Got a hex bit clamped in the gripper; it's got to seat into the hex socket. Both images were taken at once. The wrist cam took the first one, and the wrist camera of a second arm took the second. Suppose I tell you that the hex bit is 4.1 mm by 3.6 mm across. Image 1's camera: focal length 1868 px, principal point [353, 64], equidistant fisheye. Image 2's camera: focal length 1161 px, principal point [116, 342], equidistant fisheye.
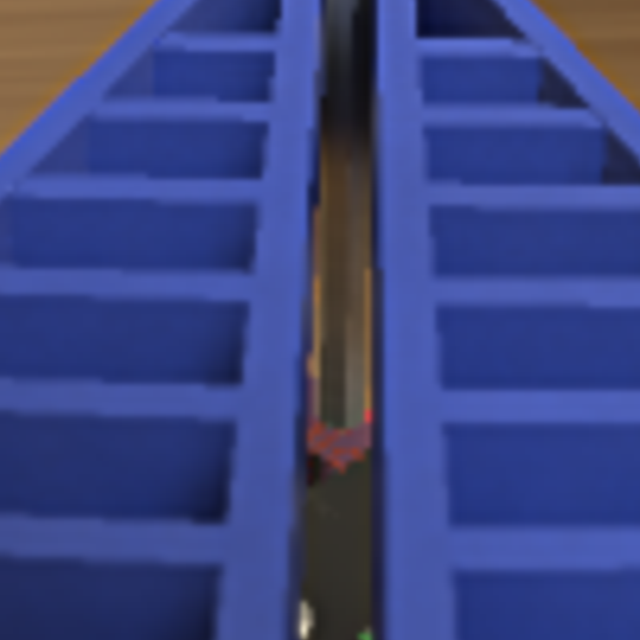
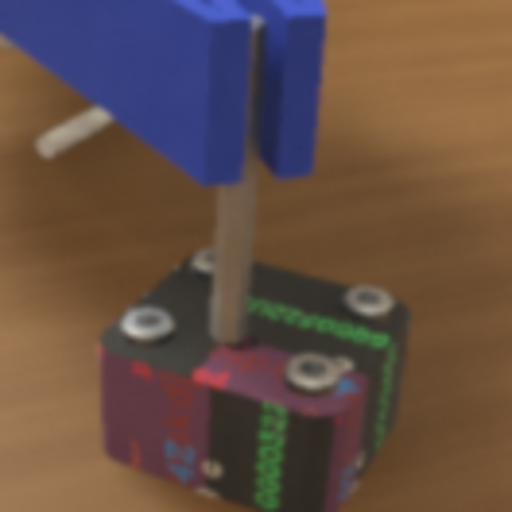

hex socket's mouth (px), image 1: [306, 469]
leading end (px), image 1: [341, 418]
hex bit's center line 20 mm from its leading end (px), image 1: [345, 199]
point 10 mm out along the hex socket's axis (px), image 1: [307, 371]
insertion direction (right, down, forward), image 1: [-0.02, 0.87, 0.48]
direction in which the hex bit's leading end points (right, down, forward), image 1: [-0.02, 0.91, 0.42]
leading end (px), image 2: [227, 335]
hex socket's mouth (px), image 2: [240, 341]
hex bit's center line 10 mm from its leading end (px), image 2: [232, 264]
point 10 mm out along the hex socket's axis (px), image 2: [244, 269]
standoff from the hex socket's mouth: 3.0 mm
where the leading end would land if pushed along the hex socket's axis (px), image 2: [226, 357]
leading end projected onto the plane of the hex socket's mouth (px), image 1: [340, 447]
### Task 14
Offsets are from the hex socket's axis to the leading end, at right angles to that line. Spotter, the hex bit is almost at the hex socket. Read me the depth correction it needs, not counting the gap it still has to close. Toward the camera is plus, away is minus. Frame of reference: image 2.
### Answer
-3.5 mm
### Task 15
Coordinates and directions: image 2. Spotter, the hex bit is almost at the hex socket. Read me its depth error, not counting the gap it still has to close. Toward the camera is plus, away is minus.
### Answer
+3.5 mm
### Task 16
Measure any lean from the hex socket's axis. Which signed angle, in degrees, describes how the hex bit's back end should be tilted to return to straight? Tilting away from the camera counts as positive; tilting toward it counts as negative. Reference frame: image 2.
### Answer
+4°
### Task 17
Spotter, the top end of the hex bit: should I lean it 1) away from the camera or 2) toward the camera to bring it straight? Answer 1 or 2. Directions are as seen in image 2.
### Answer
1
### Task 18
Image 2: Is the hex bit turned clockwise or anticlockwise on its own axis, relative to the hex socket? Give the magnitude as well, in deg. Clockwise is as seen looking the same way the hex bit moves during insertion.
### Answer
Hard to tell from this view: somewhere between 2° anticlockwise and 43° anticlockwise. I'd look again from closer, or from another side.
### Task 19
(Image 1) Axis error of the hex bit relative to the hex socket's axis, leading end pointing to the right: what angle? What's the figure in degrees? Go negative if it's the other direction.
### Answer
0
